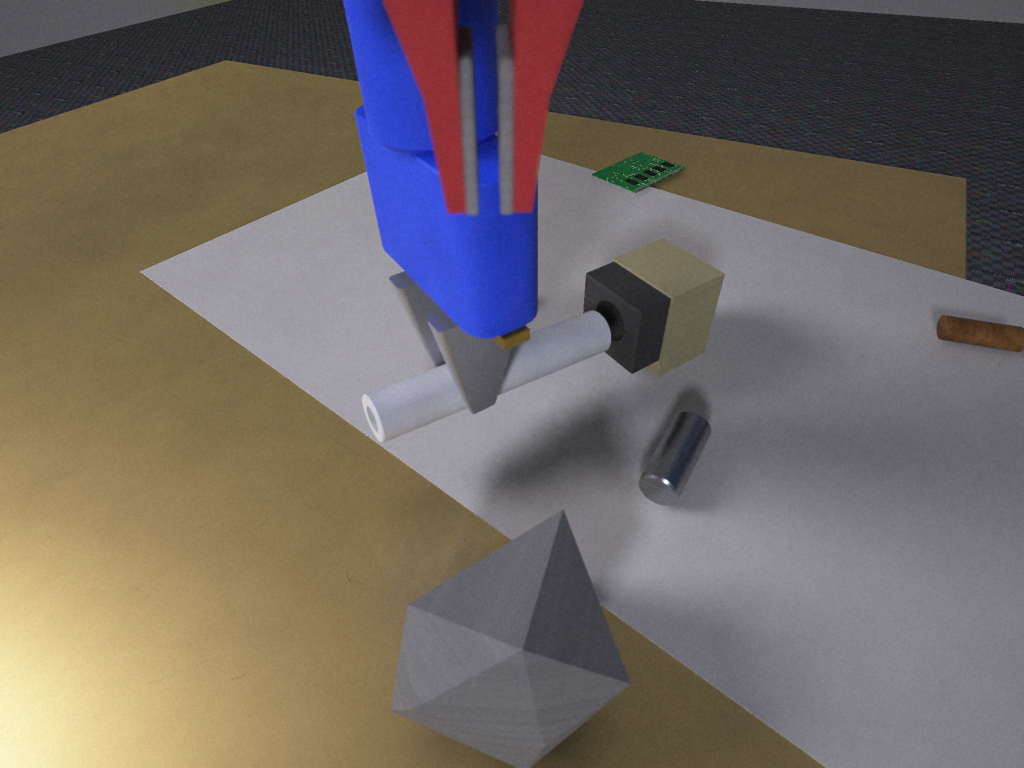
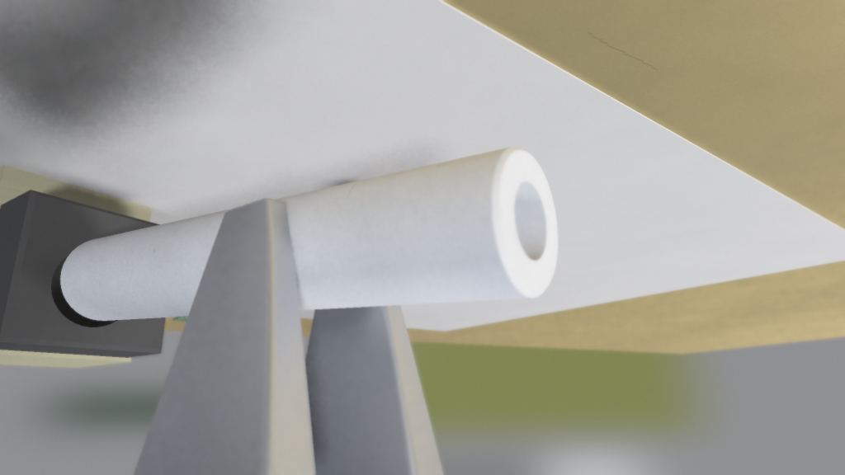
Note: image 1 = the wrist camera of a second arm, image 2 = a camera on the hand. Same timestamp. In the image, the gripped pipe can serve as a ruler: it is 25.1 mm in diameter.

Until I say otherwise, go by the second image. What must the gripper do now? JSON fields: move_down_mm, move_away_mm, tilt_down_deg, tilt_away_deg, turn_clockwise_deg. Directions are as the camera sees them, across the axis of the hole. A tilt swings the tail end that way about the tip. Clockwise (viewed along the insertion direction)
{"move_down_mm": 1.6, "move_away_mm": 2.6, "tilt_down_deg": -4, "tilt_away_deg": 2, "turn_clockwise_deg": 0}
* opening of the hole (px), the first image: (609, 320)
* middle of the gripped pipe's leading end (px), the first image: (596, 331)
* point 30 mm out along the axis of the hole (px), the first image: (569, 339)
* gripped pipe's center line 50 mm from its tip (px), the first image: (525, 359)
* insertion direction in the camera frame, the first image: [0.83, -0.40, 0.38]
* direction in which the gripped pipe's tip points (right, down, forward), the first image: [0.84, -0.34, 0.43]
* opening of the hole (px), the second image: (95, 287)
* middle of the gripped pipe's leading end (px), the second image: (106, 279)
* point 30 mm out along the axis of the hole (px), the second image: (147, 273)
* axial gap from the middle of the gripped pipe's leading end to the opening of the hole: 12 mm
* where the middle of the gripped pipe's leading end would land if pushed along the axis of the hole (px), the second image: (86, 284)
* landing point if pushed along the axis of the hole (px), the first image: (613, 323)
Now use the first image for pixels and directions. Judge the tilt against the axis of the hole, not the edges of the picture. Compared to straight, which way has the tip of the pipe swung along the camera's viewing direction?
Away from the camera
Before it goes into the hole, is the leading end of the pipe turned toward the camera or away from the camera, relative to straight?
away
